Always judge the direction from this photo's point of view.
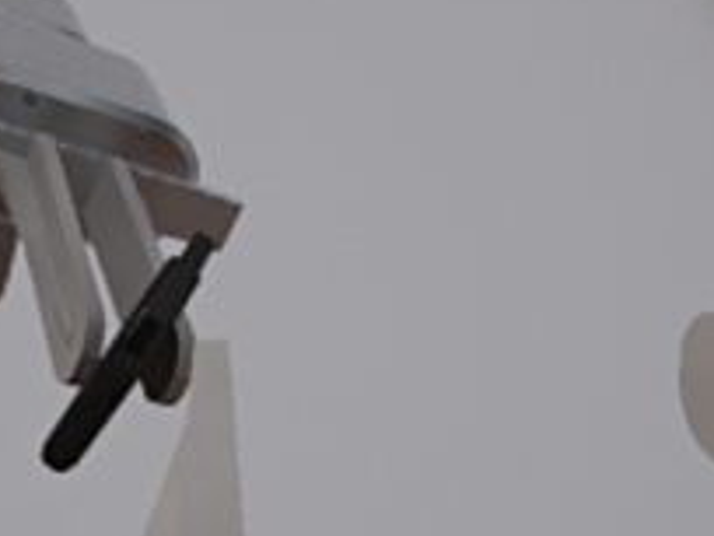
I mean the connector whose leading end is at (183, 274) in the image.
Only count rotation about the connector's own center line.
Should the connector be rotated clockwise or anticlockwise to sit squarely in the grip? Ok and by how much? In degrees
Anticlockwise, 28 deg

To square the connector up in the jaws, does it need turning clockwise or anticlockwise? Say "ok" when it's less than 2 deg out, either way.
Anticlockwise
